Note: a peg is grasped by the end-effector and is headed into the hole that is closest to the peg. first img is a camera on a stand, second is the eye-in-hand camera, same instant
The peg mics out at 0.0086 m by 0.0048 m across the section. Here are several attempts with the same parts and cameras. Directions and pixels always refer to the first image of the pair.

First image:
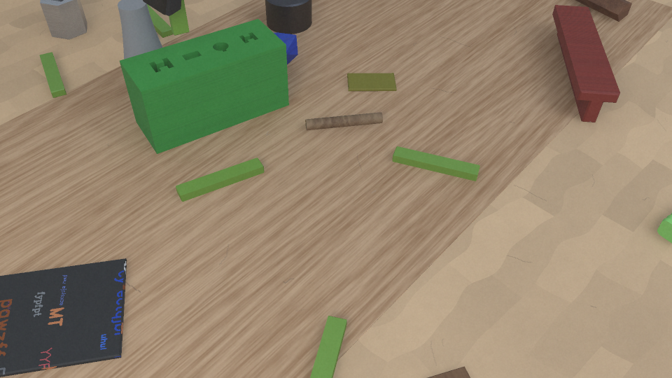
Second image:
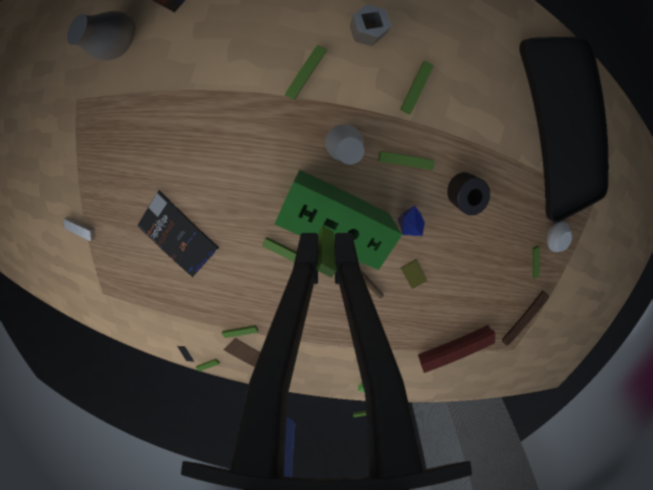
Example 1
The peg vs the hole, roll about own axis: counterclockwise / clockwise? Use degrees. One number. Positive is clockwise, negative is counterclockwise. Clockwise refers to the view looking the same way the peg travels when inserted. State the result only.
5.3
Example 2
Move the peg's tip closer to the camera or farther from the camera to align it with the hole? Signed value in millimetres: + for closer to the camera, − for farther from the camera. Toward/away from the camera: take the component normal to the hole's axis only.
-1.0
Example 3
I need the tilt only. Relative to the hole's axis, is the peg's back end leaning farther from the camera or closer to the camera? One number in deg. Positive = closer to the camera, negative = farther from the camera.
0.0
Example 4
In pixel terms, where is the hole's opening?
[191, 55]

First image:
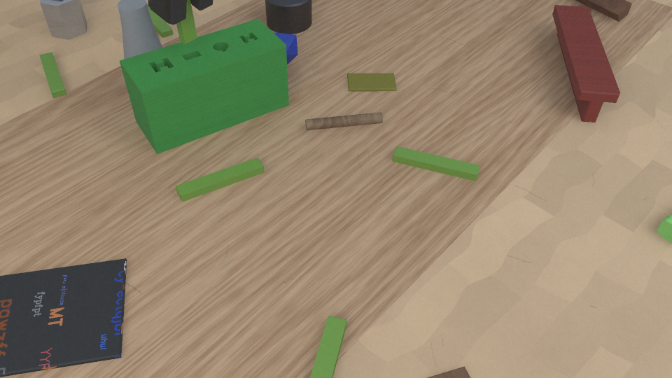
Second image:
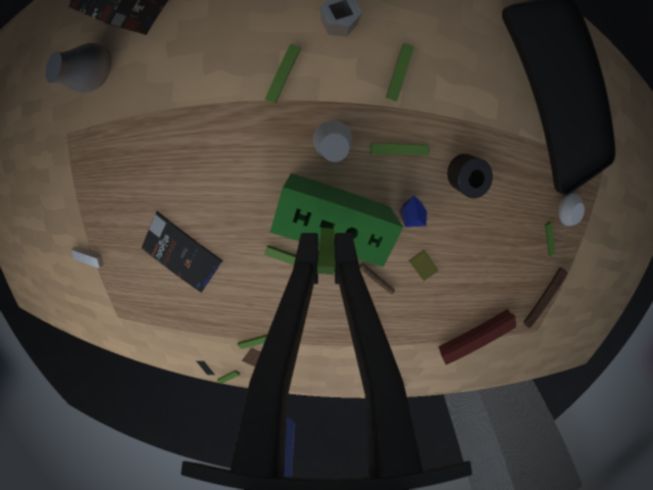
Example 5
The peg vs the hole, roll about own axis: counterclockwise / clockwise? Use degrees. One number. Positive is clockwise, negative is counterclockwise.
-14.1
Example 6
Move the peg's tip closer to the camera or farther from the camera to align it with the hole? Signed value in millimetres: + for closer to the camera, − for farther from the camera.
0.0
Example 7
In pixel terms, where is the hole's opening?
[191, 55]

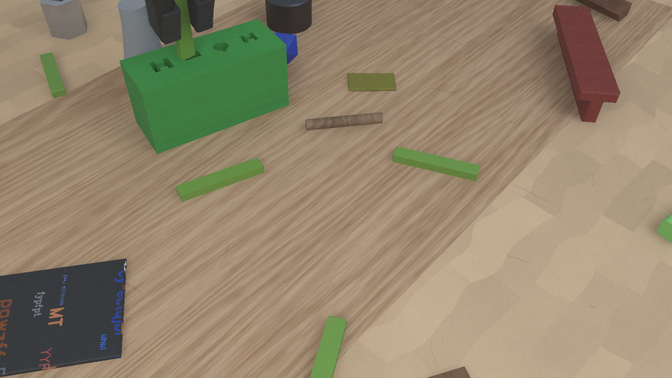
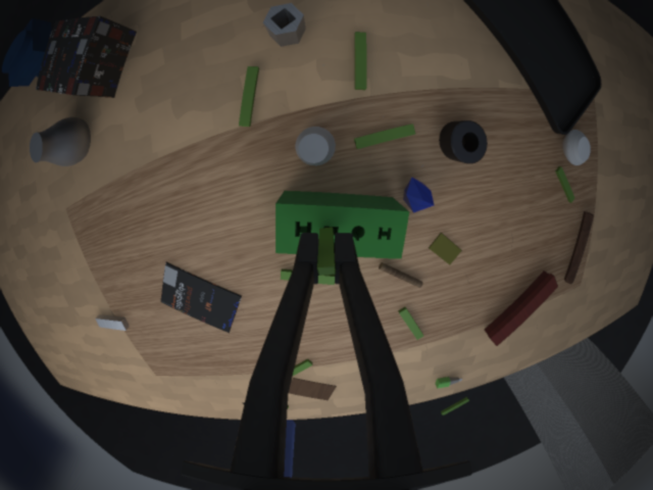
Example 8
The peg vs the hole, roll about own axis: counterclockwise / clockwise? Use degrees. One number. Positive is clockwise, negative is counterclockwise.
-10.8
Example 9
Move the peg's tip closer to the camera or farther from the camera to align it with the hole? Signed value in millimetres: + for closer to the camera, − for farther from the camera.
-0.9
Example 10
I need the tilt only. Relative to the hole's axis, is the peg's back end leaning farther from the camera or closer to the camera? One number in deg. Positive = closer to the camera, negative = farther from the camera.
4.9
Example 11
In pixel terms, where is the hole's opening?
[191, 55]

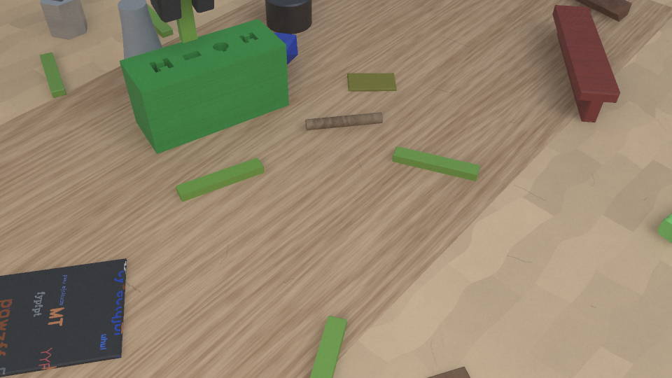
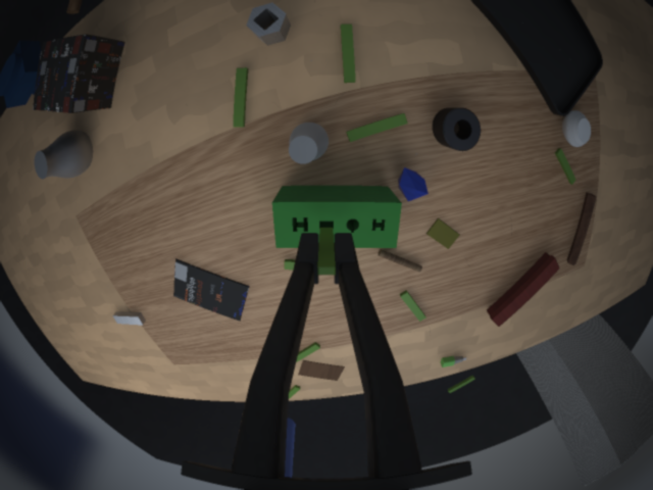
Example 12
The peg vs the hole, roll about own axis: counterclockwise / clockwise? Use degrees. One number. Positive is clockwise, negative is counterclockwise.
0.0
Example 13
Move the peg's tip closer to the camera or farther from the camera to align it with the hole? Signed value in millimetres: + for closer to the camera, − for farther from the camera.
0.0
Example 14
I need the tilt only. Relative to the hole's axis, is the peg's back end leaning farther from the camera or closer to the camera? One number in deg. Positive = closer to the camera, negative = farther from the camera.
0.0
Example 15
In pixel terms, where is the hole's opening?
[191, 55]

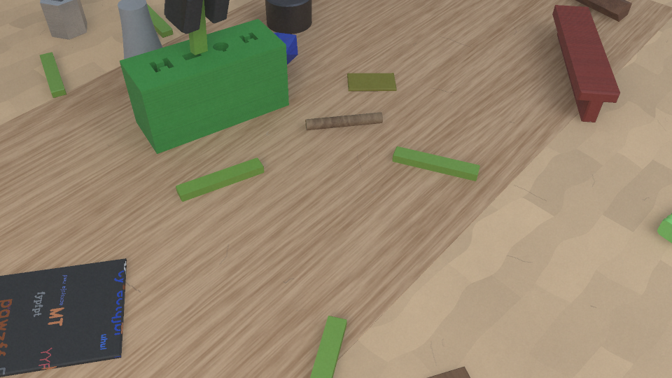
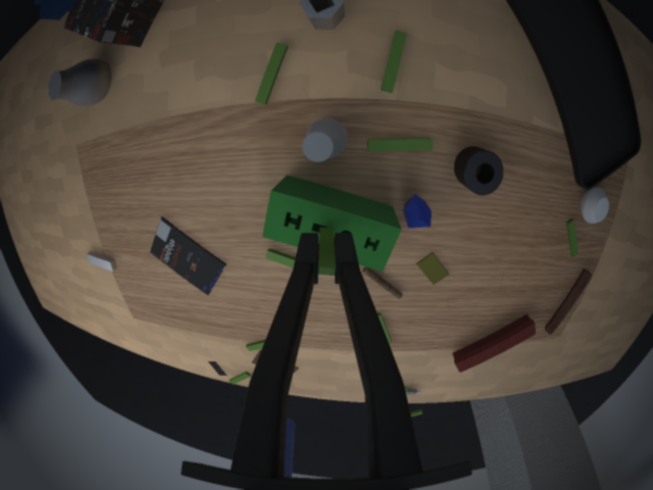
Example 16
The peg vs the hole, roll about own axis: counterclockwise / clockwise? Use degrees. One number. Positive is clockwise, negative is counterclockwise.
-9.5
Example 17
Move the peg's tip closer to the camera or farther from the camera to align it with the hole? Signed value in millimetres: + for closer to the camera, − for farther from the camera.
1.7
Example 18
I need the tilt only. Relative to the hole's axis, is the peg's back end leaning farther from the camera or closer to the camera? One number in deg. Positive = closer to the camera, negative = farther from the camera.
-3.3
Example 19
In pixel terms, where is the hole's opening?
[191, 55]

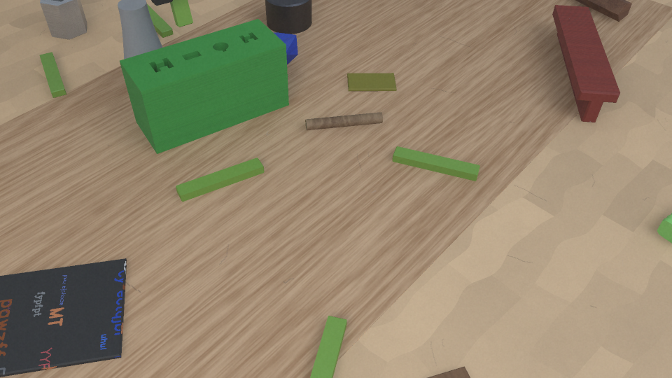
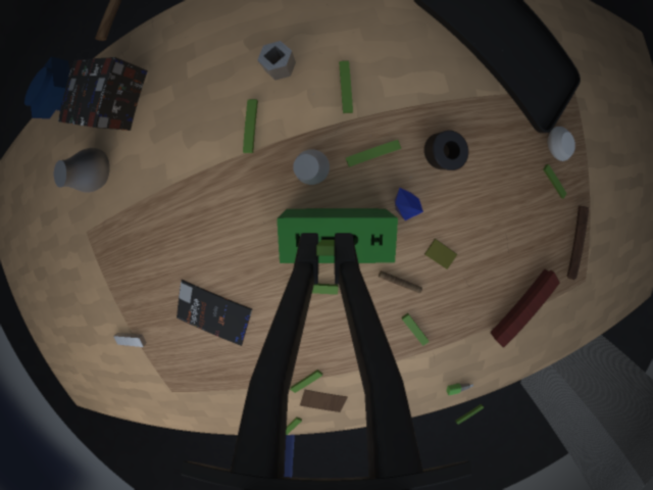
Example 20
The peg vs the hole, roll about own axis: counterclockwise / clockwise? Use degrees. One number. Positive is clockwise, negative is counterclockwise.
0.5
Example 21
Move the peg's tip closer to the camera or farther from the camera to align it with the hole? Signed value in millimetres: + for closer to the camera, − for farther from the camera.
2.7
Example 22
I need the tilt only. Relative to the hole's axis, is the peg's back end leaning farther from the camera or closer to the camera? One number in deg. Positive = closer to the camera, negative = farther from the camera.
-11.3
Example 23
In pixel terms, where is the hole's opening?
[191, 55]
